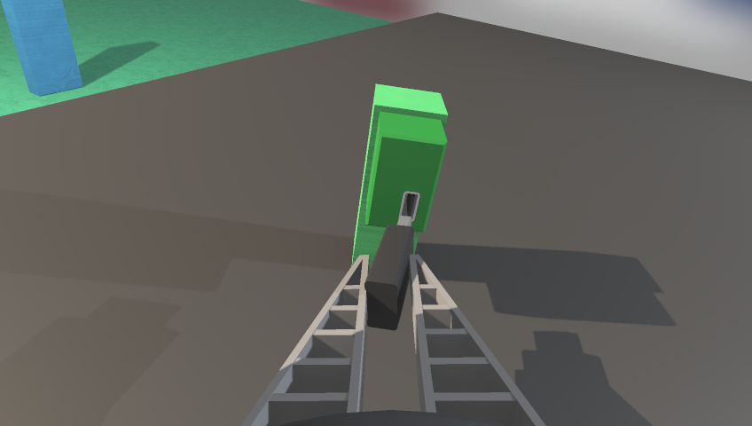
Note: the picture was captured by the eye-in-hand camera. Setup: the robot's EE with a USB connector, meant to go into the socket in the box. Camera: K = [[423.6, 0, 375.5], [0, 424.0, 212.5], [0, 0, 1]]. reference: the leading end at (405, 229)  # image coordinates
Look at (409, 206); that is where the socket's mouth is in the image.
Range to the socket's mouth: 17.2 cm
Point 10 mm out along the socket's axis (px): (410, 220)
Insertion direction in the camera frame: [0.02, -0.55, 0.83]
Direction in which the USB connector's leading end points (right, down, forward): [0.22, -0.48, 0.85]
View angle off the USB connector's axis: 33 degrees
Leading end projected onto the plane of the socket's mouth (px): (404, 216)
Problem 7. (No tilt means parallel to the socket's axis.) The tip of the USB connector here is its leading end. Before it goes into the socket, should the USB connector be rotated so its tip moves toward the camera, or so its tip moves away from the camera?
It should be rotated so its tip moves toward the camera.
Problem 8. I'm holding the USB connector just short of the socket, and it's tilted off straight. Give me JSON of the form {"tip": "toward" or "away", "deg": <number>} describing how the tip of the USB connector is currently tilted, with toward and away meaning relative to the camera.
{"tip": "away", "deg": 5}
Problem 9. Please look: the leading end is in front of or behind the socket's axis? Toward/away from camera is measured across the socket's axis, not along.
Behind
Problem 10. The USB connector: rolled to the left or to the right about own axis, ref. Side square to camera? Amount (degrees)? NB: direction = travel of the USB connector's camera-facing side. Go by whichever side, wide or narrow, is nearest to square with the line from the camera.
Left, 14 degrees
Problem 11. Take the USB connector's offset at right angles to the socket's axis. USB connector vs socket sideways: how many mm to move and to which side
2.1 mm, right
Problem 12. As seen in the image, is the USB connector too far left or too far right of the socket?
Too far left
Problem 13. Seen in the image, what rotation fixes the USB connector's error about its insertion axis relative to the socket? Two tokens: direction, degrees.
clockwise 10
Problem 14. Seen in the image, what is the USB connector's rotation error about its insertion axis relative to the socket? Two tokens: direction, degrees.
anticlockwise 10
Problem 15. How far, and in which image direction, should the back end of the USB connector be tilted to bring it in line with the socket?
11° to the right
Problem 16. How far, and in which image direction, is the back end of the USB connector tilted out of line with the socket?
11° to the left
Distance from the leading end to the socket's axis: 5.1 mm
